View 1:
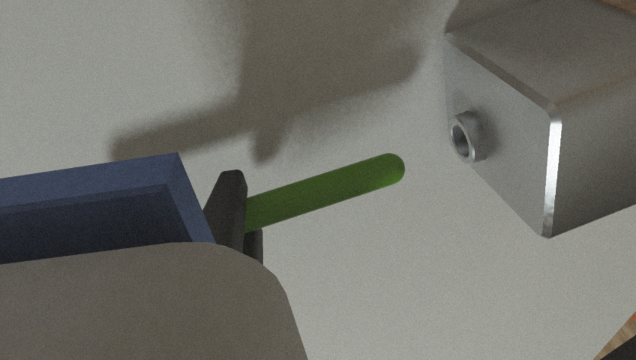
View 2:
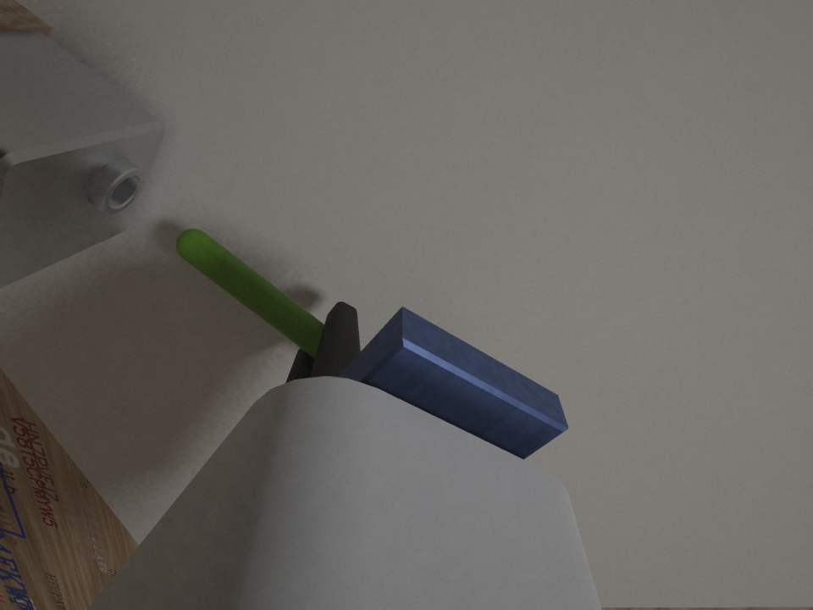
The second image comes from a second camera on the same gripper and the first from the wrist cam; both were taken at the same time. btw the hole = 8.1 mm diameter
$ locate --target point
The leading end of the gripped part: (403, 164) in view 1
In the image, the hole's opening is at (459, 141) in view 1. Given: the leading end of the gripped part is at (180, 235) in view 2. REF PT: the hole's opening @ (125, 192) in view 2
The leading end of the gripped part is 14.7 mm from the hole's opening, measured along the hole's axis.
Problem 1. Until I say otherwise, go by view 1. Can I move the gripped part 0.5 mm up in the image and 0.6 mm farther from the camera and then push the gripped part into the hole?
Not yet. Tilt the gripped part's tail end 2° down in the image, pivoting on its tip. Then make that move, and push it straight in.
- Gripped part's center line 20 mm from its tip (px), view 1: (321, 190)
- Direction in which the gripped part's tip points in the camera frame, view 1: [0.95, -0.30, 0.12]
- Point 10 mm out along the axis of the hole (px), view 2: (164, 220)
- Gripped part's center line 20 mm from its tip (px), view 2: (255, 292)
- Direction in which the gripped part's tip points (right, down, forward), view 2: [-0.78, -0.62, -0.12]
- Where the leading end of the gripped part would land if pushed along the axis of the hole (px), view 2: (122, 193)
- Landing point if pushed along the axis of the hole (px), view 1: (461, 142)
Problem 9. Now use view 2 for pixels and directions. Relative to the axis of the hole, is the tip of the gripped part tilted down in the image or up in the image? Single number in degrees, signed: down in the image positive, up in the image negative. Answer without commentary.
-2
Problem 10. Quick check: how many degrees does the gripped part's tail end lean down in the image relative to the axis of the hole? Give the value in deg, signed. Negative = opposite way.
+2
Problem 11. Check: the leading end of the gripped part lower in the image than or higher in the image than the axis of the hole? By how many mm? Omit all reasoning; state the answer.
0.5 mm lower
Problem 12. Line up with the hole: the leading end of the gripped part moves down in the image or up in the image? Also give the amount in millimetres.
0.5 mm up
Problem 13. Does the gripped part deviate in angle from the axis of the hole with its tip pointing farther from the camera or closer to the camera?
Closer
